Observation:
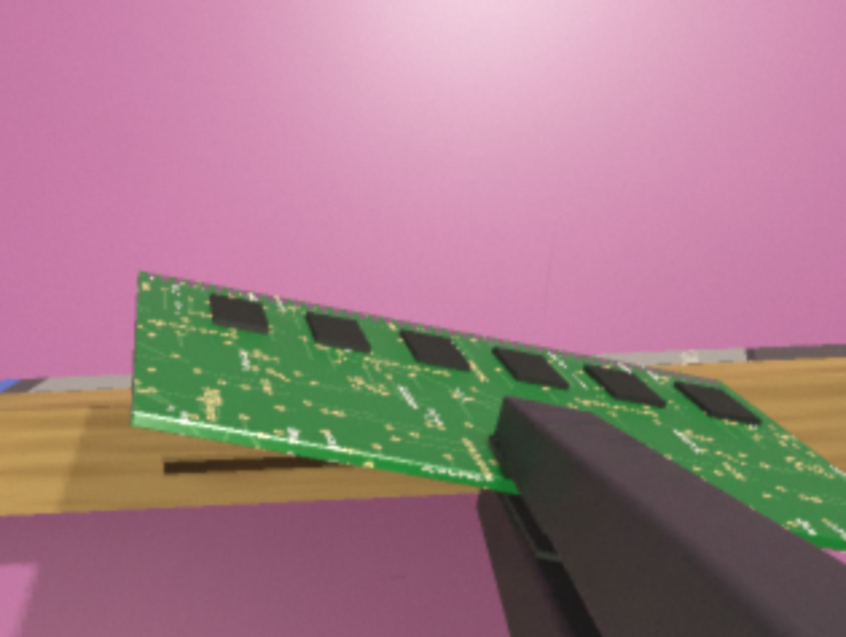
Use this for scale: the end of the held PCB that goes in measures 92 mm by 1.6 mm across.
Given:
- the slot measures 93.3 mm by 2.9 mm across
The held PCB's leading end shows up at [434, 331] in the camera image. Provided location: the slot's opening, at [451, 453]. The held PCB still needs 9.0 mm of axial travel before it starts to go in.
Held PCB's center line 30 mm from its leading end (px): [481, 394]
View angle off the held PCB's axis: 20 deg
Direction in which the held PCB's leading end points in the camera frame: [-0.06, -0.20, 0.98]
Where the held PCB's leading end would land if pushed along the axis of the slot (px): [423, 316]

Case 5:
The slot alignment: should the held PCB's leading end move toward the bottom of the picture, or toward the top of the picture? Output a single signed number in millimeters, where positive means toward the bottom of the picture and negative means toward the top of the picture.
22.9

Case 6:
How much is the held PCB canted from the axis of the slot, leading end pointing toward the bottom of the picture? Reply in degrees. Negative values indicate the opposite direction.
-1

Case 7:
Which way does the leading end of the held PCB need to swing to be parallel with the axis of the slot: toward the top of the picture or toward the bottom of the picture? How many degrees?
Down, 1 deg

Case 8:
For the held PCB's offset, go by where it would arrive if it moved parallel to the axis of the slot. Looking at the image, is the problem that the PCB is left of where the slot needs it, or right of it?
It's left of it.

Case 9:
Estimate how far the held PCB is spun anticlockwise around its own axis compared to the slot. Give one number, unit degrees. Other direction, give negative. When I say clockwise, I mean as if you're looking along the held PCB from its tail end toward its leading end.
-13

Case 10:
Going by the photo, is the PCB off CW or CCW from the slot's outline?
It's off 13° CW.
